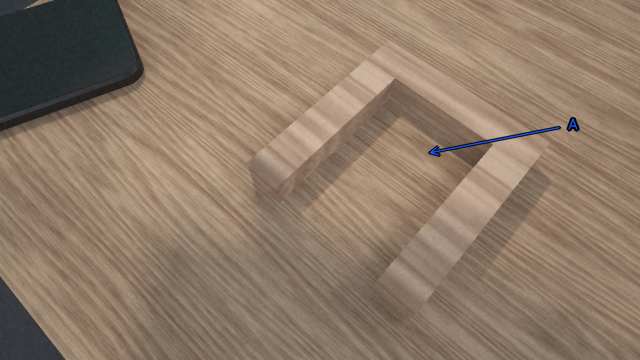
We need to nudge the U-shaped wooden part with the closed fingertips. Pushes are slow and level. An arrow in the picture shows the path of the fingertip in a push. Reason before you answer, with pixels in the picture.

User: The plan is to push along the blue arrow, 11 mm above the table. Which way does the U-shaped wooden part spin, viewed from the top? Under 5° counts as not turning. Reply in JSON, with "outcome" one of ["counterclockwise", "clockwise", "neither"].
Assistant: Center of mass: (408, 149)
Path: (559, 127) to (430, 152)
Looking along the push, its line passes 5 mm left of the center of mass.
Pushing on the left turns it clockwise.
Answer: {"outcome": "clockwise"}
